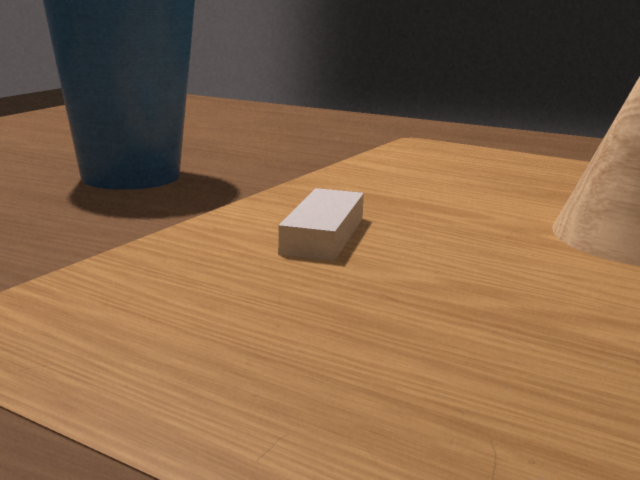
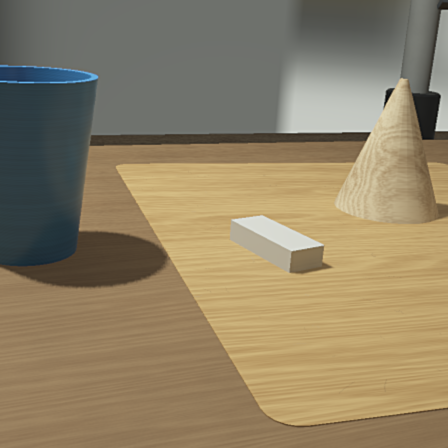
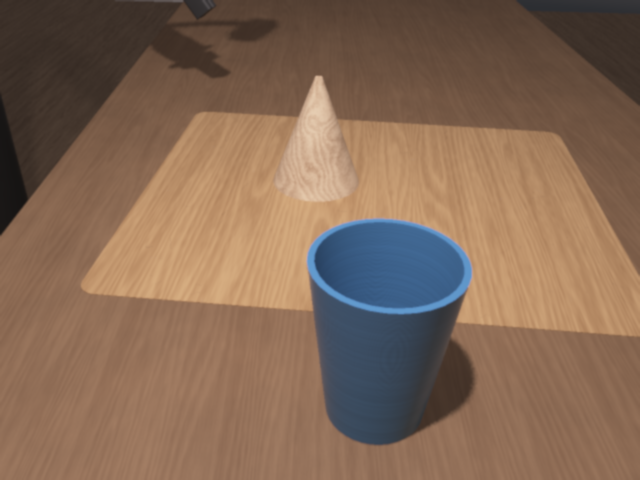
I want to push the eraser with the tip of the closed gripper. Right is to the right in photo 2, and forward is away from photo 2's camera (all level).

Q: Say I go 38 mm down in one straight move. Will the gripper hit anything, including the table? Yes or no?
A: No
